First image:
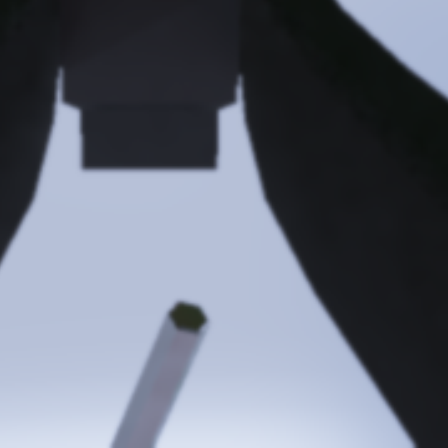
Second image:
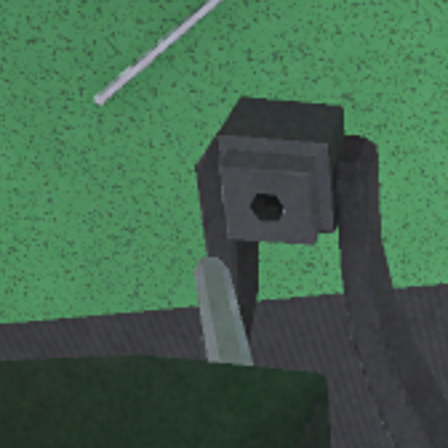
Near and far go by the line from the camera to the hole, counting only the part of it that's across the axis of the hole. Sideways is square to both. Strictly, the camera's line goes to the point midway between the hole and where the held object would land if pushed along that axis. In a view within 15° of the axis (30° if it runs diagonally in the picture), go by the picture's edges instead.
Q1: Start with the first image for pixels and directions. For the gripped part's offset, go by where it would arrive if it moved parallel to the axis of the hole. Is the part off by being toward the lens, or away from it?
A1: Toward the lens, 0.9 mm.
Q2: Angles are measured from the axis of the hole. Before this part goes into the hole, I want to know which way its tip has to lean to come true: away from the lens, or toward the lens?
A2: Away from the lens
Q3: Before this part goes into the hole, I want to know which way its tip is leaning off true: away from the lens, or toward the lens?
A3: Toward the lens
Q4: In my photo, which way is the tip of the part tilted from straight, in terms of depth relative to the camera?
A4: Toward the camera
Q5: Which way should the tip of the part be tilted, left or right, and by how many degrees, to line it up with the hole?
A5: Left, 17 degrees
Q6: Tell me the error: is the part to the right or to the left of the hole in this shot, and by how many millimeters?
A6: To the right, 3.7 millimeters
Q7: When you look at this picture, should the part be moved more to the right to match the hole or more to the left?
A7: left
